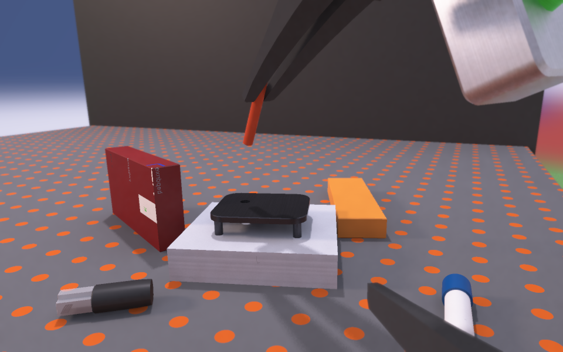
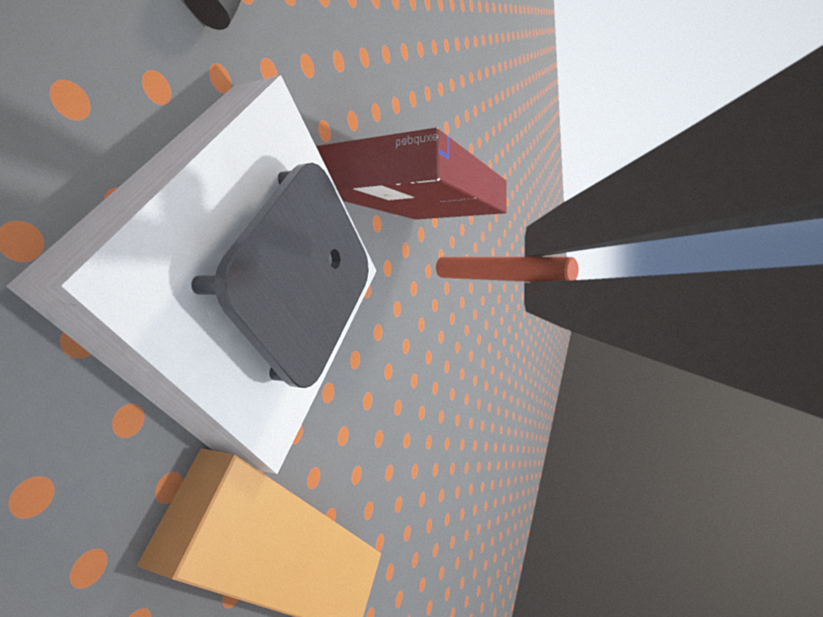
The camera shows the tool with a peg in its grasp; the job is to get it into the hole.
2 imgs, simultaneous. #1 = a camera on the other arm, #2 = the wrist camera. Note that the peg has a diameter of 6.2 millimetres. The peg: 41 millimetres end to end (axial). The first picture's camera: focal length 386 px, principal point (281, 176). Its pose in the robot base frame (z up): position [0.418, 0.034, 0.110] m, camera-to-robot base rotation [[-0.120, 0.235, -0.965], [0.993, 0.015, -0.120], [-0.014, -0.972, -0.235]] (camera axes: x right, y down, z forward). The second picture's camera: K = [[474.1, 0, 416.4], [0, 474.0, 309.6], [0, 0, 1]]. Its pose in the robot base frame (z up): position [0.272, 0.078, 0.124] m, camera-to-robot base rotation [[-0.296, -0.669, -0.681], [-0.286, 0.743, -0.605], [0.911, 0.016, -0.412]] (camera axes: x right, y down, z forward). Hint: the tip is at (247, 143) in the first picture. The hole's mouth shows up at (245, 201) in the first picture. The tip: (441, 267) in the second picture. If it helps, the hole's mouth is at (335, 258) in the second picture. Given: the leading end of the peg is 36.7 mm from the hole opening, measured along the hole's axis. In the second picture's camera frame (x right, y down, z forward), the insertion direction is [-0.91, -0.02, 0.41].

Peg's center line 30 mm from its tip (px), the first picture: (258, 98)
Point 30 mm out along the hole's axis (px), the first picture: (243, 155)
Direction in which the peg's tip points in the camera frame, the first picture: [-0.25, 0.85, 0.47]
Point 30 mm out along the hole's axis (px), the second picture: (420, 256)
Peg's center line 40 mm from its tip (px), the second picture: (569, 270)
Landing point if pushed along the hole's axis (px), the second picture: (335, 269)
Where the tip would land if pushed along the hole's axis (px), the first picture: (249, 200)
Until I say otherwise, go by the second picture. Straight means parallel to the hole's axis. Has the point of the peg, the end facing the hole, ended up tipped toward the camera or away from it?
Away from it
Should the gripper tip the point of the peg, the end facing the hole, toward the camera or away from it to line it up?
Toward the camera
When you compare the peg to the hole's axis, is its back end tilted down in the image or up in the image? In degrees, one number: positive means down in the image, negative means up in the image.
2
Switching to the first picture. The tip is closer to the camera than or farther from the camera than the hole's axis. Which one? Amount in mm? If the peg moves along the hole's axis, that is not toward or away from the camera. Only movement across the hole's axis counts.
Farther, 1.9 mm
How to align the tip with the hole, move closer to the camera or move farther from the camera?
Closer
